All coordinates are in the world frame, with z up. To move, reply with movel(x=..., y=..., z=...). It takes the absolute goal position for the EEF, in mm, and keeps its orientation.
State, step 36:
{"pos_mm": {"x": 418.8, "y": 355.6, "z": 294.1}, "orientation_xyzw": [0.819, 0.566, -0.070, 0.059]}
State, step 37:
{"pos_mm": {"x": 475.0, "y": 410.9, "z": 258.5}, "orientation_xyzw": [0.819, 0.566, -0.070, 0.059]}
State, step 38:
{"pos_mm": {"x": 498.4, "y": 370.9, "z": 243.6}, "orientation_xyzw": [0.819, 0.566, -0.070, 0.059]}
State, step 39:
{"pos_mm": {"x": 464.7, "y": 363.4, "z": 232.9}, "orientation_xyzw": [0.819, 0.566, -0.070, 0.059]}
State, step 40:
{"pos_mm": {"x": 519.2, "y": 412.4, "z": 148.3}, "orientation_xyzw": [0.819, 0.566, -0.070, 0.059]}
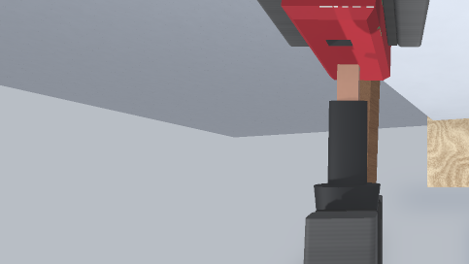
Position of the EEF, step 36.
{"x": 418.8, "y": 355.6, "z": 294.1}
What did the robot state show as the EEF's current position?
{"x": 519.2, "y": 412.4, "z": 148.3}
